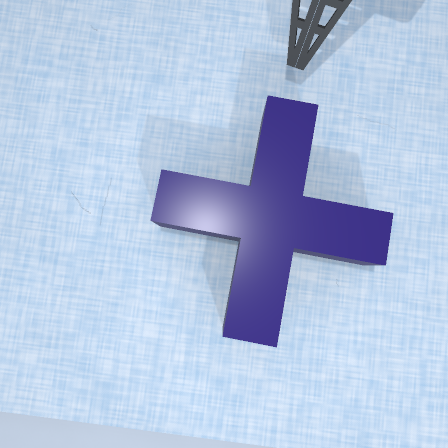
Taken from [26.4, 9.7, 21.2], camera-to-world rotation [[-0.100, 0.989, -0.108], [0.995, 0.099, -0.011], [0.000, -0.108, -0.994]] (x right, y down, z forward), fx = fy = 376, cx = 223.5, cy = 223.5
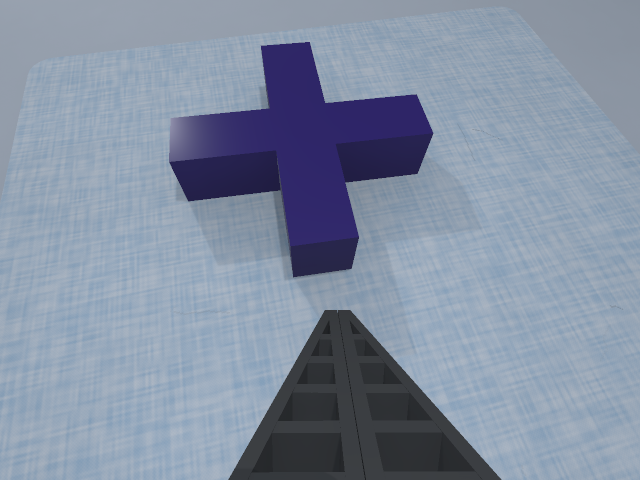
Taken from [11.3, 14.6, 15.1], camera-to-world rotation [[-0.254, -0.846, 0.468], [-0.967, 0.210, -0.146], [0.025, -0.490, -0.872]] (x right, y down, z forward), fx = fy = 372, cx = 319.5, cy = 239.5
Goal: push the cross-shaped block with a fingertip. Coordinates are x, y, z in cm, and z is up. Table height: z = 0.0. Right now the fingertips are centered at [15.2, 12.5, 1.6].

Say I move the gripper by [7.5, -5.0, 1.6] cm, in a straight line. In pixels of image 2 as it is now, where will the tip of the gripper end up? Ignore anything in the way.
[399, 121]

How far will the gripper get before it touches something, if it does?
About 2.7 cm
